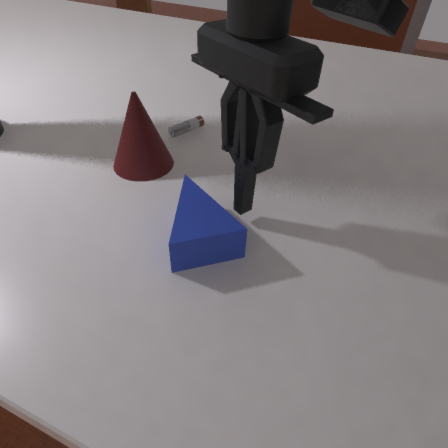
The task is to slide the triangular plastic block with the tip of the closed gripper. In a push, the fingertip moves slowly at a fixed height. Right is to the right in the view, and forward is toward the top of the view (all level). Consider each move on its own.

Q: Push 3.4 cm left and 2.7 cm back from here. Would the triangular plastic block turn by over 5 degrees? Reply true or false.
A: false

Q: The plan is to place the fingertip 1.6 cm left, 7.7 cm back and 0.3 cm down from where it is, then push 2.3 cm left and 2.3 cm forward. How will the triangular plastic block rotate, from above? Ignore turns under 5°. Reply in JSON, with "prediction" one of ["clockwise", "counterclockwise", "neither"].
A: {"prediction": "clockwise"}

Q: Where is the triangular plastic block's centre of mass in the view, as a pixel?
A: [200, 227]

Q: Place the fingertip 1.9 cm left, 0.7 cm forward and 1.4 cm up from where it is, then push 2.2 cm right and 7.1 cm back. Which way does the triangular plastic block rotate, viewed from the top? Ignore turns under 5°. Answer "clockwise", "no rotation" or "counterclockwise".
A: clockwise

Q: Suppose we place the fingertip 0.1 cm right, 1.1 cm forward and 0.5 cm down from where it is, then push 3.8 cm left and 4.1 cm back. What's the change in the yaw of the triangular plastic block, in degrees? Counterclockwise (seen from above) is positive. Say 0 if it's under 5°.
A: 0

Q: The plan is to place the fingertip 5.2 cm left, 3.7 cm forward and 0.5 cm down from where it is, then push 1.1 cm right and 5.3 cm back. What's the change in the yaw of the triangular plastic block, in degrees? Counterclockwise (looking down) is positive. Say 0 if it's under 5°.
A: 20
